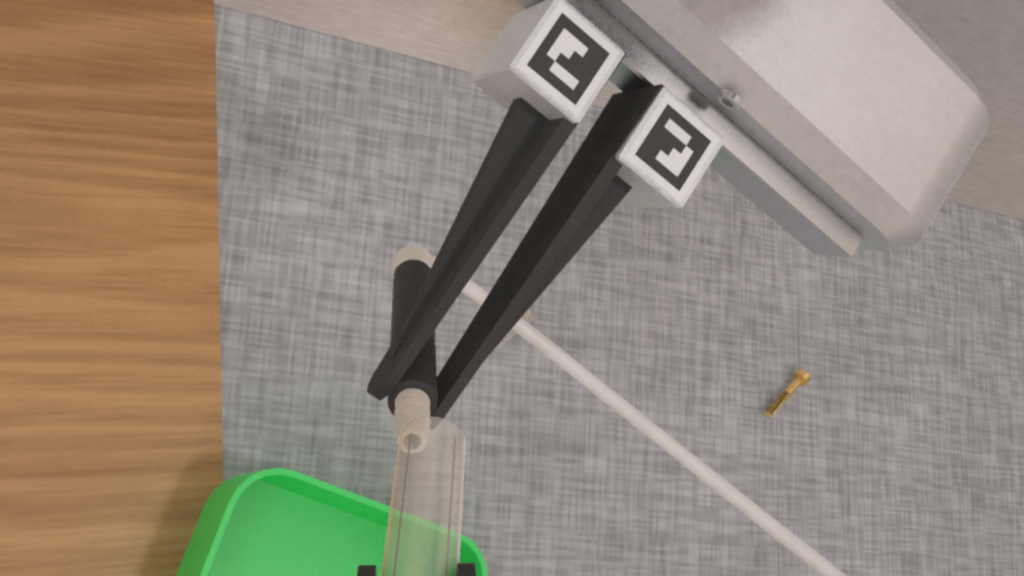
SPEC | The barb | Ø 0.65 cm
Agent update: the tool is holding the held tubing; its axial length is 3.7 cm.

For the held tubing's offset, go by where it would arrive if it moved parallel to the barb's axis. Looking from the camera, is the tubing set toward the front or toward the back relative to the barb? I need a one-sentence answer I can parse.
It is set toward the front.
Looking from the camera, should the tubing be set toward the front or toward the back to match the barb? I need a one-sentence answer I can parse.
It should be set toward the back.
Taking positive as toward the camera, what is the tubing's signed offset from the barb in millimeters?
+16 mm
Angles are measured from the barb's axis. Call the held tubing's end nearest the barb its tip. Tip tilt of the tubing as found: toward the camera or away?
As found, the tip is tilted 9° toward the camera.
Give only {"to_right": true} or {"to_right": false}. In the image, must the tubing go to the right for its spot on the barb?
{"to_right": false}
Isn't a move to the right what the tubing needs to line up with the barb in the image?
No
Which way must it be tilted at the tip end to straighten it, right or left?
left
